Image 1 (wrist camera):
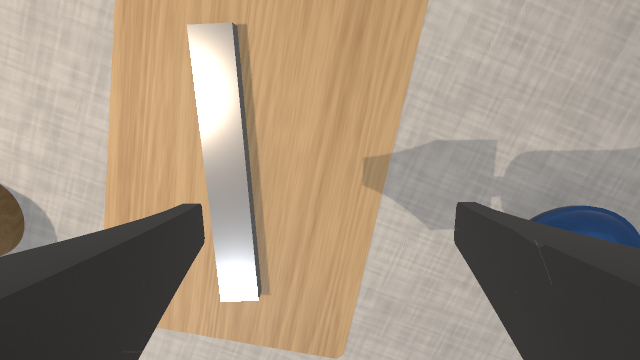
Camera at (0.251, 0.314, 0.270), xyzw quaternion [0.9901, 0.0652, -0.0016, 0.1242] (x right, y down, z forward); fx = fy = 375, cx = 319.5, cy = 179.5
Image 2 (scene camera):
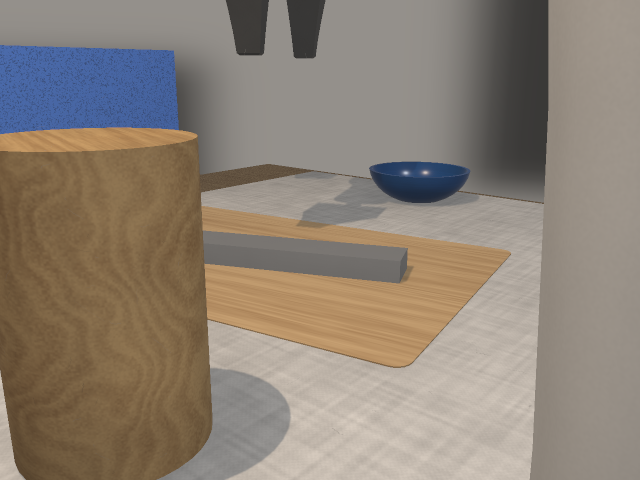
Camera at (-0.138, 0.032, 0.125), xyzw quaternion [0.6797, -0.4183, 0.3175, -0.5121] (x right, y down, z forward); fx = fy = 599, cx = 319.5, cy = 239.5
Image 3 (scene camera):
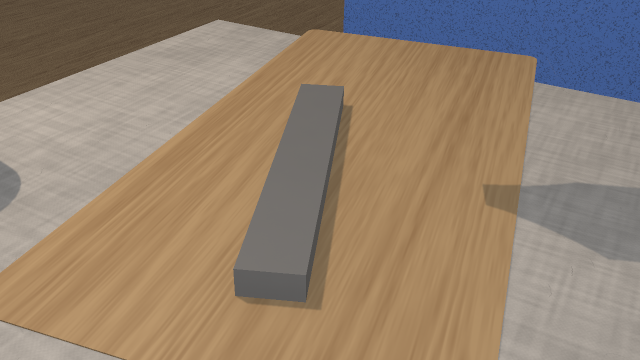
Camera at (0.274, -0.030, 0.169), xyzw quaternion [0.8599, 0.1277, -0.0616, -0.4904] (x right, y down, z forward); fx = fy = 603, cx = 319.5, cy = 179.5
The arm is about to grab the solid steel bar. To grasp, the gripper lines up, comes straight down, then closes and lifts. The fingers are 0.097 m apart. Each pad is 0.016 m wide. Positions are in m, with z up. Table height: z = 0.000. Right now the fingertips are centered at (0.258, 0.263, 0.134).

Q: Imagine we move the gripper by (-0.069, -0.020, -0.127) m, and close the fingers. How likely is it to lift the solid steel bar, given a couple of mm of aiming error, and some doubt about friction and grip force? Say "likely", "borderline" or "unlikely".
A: likely

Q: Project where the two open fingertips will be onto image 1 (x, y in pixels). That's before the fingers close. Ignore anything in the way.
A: (163, 173) and (296, 172)
